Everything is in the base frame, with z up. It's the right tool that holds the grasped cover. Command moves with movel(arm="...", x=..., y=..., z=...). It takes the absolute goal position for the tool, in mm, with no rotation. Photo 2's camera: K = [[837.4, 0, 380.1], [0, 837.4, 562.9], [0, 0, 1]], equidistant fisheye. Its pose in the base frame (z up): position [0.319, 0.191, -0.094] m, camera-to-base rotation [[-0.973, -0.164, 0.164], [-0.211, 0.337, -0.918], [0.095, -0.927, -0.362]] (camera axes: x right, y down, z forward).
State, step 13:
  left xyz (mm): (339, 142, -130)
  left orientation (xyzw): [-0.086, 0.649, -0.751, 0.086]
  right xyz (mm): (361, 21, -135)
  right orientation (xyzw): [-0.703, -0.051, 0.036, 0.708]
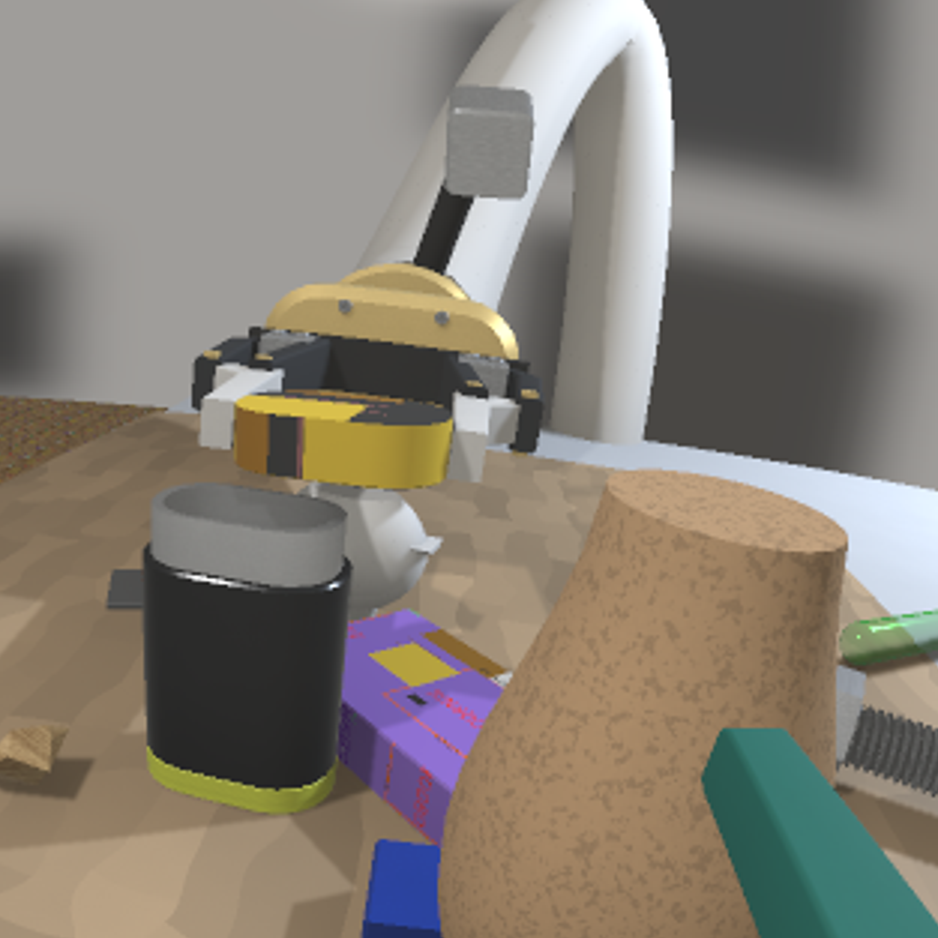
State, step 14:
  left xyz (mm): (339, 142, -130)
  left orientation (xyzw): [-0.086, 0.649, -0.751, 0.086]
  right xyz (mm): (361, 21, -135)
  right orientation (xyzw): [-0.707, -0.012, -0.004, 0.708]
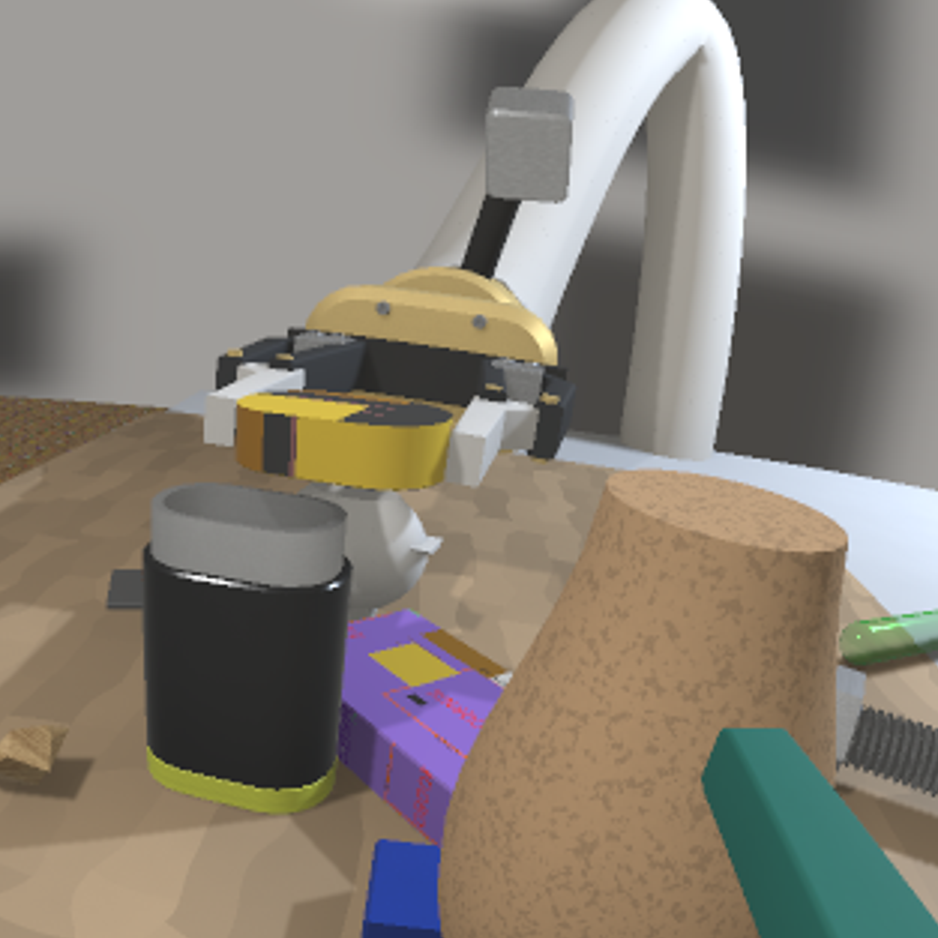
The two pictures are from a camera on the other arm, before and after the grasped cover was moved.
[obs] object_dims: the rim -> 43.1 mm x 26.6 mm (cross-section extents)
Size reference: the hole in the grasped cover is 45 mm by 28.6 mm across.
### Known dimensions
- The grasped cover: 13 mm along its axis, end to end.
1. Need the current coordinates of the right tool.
(361, 21, -135)

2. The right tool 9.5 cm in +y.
movel(arm="right", x=361, y=116, z=-135)
